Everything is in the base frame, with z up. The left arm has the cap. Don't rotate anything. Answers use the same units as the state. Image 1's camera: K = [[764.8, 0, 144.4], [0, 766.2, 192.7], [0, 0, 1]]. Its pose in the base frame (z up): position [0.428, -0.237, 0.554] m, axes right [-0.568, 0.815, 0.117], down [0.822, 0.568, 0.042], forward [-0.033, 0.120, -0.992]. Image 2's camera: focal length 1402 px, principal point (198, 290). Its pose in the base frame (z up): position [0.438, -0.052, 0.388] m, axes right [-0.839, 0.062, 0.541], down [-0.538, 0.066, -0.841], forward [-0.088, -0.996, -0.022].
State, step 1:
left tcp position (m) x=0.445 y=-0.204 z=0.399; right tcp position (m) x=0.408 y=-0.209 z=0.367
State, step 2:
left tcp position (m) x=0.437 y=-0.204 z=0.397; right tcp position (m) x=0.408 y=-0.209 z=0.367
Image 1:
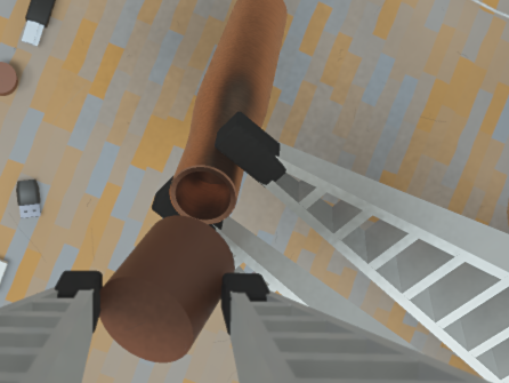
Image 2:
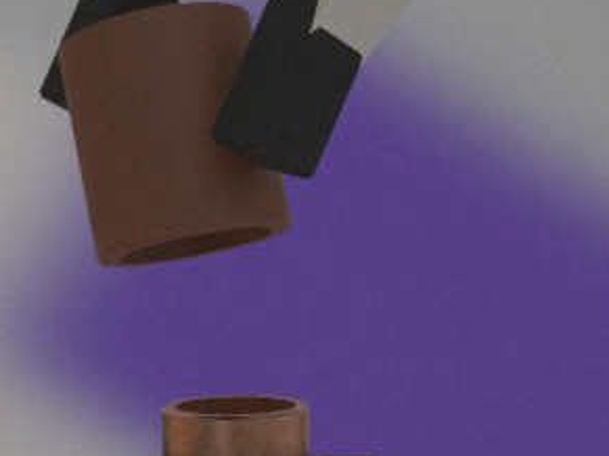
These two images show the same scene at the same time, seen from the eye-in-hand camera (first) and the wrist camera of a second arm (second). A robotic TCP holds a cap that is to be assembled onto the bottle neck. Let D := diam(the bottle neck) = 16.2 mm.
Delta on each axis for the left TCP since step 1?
x=-0.008 y=0.000 z=-0.002

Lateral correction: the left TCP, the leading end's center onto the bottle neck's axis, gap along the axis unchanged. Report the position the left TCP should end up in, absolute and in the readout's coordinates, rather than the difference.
x=0.434 y=-0.207 z=0.399

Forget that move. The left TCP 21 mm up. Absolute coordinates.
x=0.437 y=-0.204 z=0.418
